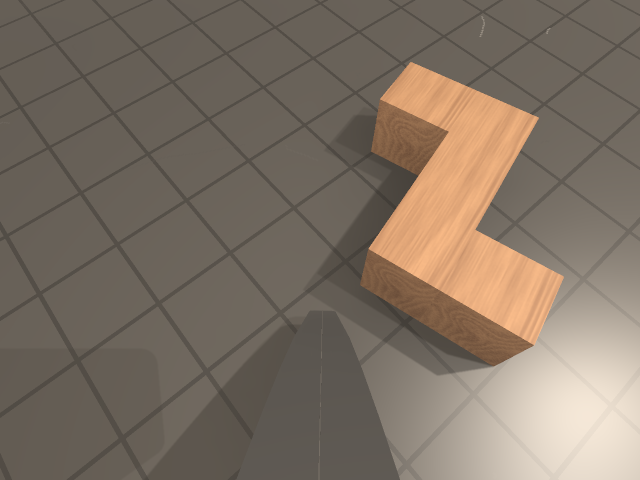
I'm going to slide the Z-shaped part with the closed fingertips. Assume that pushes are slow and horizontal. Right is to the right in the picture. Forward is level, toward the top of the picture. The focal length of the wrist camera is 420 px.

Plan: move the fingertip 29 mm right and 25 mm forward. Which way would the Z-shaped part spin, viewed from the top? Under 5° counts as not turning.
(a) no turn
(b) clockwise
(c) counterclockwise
a

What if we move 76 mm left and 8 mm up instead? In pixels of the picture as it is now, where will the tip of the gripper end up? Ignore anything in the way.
(79, 309)

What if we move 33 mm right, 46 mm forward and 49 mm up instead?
(440, 103)

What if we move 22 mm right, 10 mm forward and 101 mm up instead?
(500, 9)
